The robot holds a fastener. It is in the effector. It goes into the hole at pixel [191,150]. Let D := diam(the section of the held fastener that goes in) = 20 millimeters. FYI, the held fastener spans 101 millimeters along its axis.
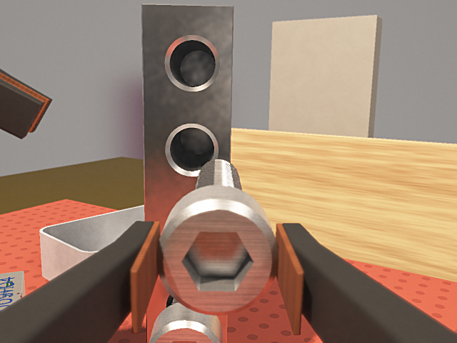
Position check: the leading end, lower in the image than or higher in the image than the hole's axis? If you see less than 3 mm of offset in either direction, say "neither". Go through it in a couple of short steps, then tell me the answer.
Leading end at (218, 179), hole at (191, 150)
Gap along the axis ≈ 0.2 mm
Pushed straight in, it lands at (218, 179)
Its miss has a component of 29.0 px toward the bottom of the picture
Scale that way ≈ 2.11 px/mm
Offset = 29.0 / 2.11 = 13.7 mm
Final answer: lower
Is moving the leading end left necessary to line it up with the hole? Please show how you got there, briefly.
Leading end at (218, 179), hole at (191, 150)
Gap along the axis ≈ 0.2 mm
Pushed straight in, it lands at (218, 179)
Its miss has a component of 26.2 px right
Scale that way ≈ 2.14 px/mm
Offset = 26.2 / 2.14 = 12.2 mm
Final answer: yes
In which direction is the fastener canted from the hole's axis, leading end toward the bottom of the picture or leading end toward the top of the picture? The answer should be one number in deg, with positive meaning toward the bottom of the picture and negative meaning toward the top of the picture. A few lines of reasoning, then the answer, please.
Leading end at (218, 179)
50 mm back along its center line: (218, 207)
If it were straight, that would be at (217, 206)
The difference has a component of 0.5 px toward the bottom of the picture
At about 2.69 px/mm, that's 0.5 / 2.69 = 0.2 mm
Its back end leans asin(0.2 / 50) = 0° that way
Final answer: 0
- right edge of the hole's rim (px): (214, 150)
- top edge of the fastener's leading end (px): (218, 160)
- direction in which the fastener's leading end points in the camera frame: [-0.02, -0.19, 0.98]
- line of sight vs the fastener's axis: 12°
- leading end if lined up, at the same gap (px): (191, 150)
